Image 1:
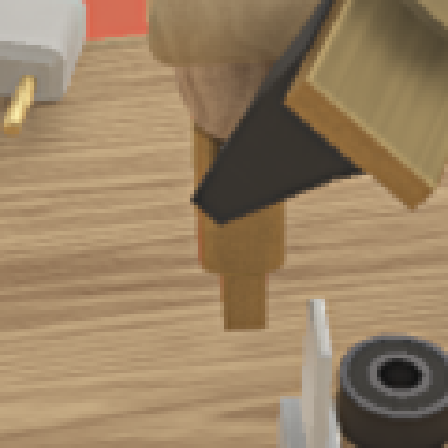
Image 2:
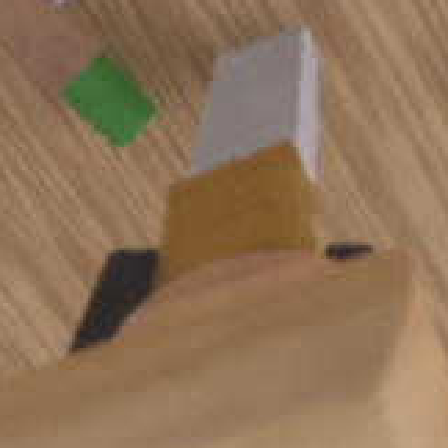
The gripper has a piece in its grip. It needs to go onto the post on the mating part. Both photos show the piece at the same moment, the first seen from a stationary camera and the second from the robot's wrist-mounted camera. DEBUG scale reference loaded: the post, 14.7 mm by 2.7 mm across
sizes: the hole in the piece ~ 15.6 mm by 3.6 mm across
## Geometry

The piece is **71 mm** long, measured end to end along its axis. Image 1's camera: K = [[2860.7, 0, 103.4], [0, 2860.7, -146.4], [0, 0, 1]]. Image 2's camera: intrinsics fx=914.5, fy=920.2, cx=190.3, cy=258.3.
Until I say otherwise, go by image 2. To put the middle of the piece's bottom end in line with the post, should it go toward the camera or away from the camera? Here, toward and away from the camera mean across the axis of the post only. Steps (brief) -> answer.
Image 2: leading end at (239, 181), post at (238, 256)
Image 1: leading end at (242, 297), post at (320, 325)
Let g be the gap along the axis, d the offset away from image 2's camera, and s the offset to the right in image 2
s ≈ -1.6 mm
In image 2 it looks -10.6 mm out along the axis: 0.54 g + 0.84 d + 0.01 s = -10.6
In image 1 it looks 3.6 mm out along the axis: 0.74 g - 0.24 d + 0.62 s = 3.6
Solving: g = 1.8 mm, d = -13.7 mm
Answer: Away
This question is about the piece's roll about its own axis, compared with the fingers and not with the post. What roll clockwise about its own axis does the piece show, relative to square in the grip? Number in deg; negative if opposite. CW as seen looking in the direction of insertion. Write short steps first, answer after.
Across its leading end, its midline runs from (178, 204) to (302, 158)
Square in the fingers, that would run from (172, 183) to (305, 180)
So it's rolled about 20° counterclockwise
Answer: -20
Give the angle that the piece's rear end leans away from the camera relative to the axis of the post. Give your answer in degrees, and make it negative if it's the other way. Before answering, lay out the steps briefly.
If it were straight, the piece would be seen about 28° from end-on
It's seen about 23° from end-on
Its rear end leans 28 - 23 = 5° toward the camera, so its leading end points away from the camera
Answer: -5
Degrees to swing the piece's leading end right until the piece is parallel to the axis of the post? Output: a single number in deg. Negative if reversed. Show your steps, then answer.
Leading end at (239, 181)
50 mm back along its center line: (243, 384)
If it were straight, that would be at (200, 418)
The difference has a component of 37.7 px right
At about 10.27 px/mm, that's 37.7 / 10.27 = 3.7 mm
Its rear end leans asin(3.7 / 50) = 4° that way, so its leading end points left
Answer: 4
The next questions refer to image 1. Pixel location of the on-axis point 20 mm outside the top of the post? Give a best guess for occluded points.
(326, 233)
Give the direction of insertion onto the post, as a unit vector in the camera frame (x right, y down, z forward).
[-0.01, 0.84, 0.54]
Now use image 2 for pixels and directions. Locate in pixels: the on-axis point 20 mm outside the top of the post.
(227, 335)
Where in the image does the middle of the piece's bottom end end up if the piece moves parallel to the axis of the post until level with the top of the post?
(240, 176)
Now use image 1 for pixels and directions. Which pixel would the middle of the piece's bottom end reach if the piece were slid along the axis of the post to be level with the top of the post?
(241, 305)
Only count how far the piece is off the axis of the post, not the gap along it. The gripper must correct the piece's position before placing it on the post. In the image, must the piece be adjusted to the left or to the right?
To the right
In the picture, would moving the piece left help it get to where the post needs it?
No
